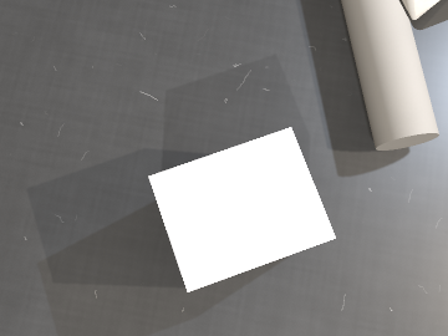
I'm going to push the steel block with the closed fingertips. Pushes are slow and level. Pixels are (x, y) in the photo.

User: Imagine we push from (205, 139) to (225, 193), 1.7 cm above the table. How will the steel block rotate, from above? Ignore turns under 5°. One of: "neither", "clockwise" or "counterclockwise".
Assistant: neither
